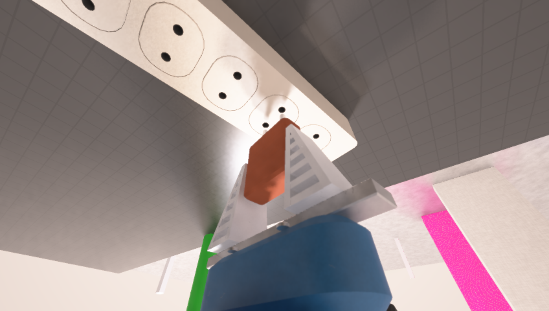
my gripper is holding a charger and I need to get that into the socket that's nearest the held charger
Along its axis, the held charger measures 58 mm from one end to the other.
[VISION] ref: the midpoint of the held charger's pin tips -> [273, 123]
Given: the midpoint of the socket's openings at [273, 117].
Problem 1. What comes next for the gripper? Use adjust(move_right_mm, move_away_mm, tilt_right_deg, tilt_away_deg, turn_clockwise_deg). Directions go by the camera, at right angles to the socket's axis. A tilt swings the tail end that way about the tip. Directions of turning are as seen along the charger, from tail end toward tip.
adjust(-0.2, 0.2, 0, 0, 0)
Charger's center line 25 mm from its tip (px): [273, 147]
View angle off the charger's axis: 37°
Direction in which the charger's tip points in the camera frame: [0.00, -0.72, 0.69]
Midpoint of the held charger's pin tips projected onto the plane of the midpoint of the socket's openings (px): [273, 117]
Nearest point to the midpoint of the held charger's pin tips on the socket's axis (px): [273, 124]
